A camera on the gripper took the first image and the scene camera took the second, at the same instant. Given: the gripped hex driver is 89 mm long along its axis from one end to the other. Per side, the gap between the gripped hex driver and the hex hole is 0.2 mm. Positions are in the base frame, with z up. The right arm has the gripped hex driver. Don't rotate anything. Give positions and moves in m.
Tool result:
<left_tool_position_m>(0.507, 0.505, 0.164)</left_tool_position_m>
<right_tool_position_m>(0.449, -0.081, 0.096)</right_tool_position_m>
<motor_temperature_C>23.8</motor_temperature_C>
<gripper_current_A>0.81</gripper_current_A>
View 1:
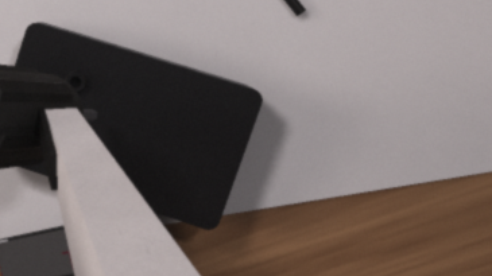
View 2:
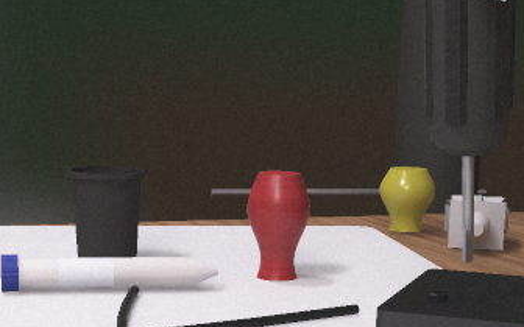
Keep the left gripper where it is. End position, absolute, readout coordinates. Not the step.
(0.507, 0.505, 0.164)
